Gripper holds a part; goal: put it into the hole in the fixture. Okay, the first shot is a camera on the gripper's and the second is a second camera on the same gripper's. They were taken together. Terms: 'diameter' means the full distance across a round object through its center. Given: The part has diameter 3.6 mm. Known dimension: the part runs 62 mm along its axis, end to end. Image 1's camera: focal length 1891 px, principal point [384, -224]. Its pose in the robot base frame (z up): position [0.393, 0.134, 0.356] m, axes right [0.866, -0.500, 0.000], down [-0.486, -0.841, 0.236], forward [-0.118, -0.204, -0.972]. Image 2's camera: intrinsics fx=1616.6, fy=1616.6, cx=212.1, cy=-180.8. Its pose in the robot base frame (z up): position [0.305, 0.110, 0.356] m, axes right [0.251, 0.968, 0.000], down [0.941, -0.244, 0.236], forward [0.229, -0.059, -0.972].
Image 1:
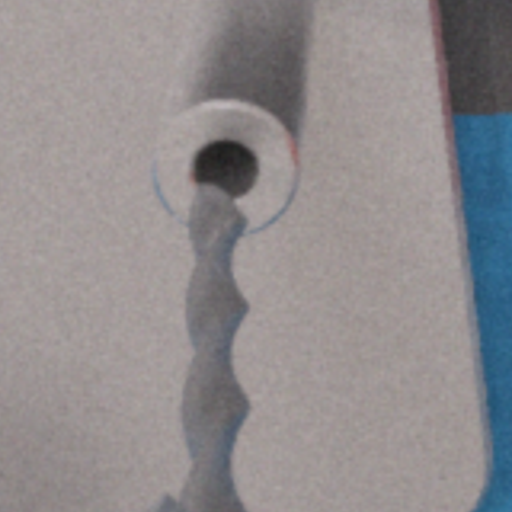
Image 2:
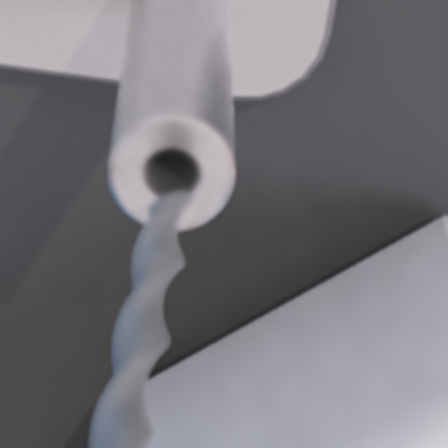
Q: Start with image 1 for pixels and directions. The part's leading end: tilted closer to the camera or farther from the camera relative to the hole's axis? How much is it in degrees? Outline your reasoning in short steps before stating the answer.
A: Leading end at [219, 203]
20 mm back along its center line: [216, 401]
If it were straight, that would be at [186, 379]
The difference has a component of 18.0 px farther from the camera
At about 17.25 px/mm, that's 18.0 / 17.25 = 1.0 mm
Its rear end leans asin(1.0 / 20) = 3° that way, so its leading end points closer to the camera
So: Closer, 3 deg
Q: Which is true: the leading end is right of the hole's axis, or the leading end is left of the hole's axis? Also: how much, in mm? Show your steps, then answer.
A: Leading end at [219, 203], hole at [225, 172]
Gap along the axis ≈ 4.5 mm
Pushed straight in, it lands at [225, 171]
Its miss has a component of 0.5 px left
Scale that way ≈ 15.56 px/mm
Offset = 0.5 / 15.56 = 0.0 mm
So: 0.0 mm
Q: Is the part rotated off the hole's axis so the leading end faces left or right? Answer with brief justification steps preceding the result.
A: Leading end at [219, 203]
20 mm back along its center line: [216, 401]
If it were straight, that would be at [186, 379]
The difference has a component of 33.5 px right
At about 19.3 px/mm, that's 33.5 / 19.3 = 1.7 mm
Its rear end leans asin(1.7 / 20) = 5° that way, so its leading end points left
So: Left
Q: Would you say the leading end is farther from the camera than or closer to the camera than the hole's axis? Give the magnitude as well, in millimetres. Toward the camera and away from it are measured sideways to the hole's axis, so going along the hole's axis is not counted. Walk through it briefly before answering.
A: Image 1: leading end at [219, 203], hole at [225, 172]
Image 2: leading end at [170, 203], hole at [171, 175]
Let g be the gap along the axis, d the offset away from image 1's camera, and s the offset to the right in image 1
s ≈ 0.0 mm
In image 1 it looks 1.9 mm out along the axis: 0.44 g + 0.9 d = 1.9
In image 2 it looks 2.0 mm out along the axis: 0.44 g - 0.35 d + 0.83 s = 2.0
Solving: g = 4.5 mm, d = -0.1 mm
So: Closer, 0.1 mm
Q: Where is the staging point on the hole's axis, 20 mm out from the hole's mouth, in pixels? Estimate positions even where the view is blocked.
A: [195, 334]
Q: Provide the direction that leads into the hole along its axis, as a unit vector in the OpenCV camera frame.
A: [0.00, -0.24, 0.97]
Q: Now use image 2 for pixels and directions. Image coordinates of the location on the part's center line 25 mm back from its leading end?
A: [123, 425]
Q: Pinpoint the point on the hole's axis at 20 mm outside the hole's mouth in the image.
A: [163, 317]
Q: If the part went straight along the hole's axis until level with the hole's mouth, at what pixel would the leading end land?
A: [172, 175]
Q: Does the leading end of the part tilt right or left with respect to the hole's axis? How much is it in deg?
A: Right, 5 deg
